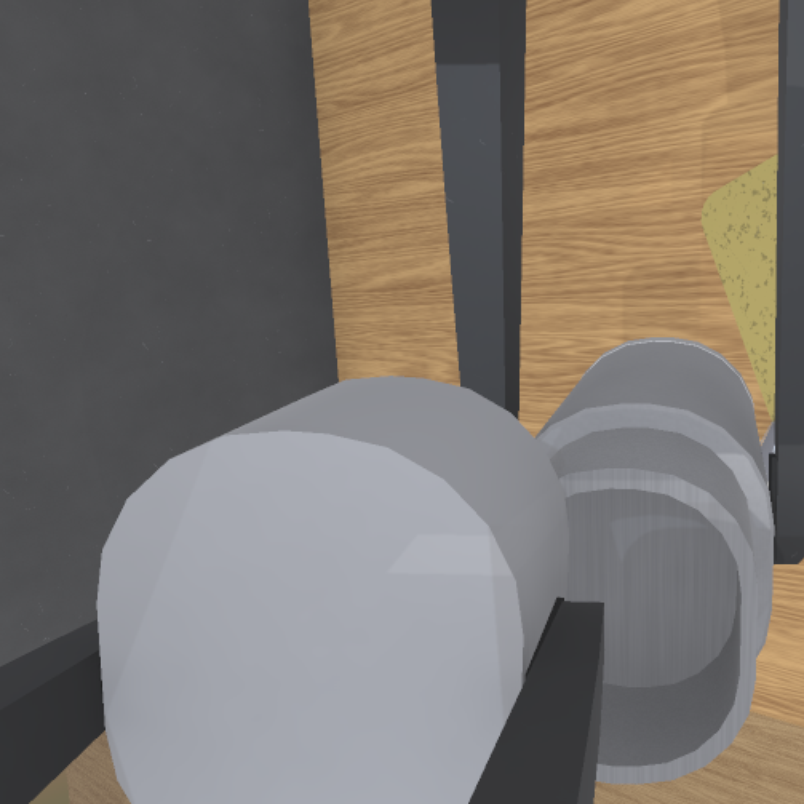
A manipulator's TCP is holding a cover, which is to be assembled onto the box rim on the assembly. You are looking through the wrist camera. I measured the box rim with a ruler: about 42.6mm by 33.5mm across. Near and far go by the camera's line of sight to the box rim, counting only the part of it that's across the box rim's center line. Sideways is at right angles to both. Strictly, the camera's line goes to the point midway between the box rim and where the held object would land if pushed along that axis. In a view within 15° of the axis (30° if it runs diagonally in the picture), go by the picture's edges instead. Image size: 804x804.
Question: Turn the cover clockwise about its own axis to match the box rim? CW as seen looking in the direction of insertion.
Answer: No

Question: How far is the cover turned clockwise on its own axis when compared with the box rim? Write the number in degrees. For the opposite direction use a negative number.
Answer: 3

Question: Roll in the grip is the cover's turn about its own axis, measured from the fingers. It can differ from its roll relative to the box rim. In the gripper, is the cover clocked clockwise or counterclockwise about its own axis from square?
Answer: Clockwise

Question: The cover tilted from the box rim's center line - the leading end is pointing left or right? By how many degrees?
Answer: 0 degrees

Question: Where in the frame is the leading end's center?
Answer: [407, 570]

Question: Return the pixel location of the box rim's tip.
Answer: [622, 632]

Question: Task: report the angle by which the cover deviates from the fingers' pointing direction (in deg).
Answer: 0

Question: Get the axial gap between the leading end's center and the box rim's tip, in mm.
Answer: 0.3

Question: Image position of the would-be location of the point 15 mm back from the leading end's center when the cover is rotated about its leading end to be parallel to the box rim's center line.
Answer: [357, 629]

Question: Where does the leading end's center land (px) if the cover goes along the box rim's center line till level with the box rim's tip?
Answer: [407, 569]
